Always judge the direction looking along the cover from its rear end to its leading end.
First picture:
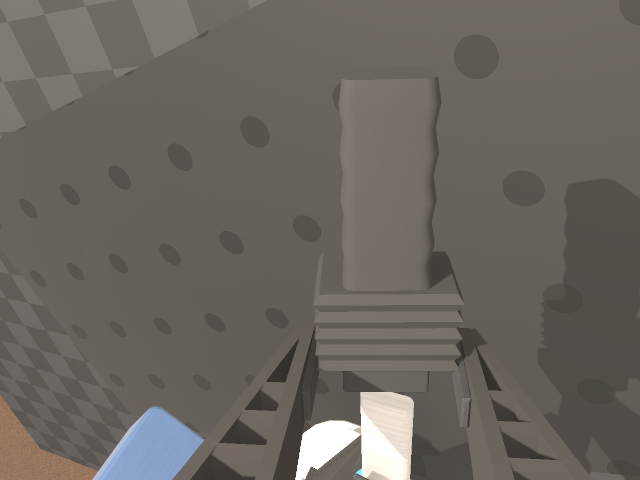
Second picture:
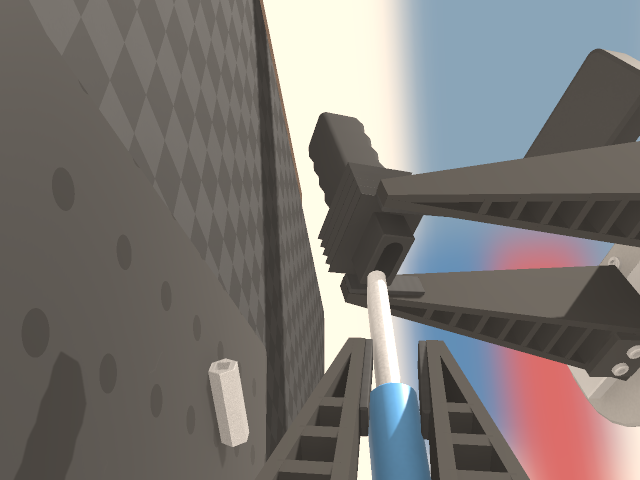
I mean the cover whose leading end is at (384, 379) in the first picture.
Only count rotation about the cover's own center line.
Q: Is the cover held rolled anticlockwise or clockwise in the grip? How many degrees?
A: Anticlockwise, 3°
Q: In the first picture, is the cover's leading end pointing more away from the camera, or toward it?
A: Away
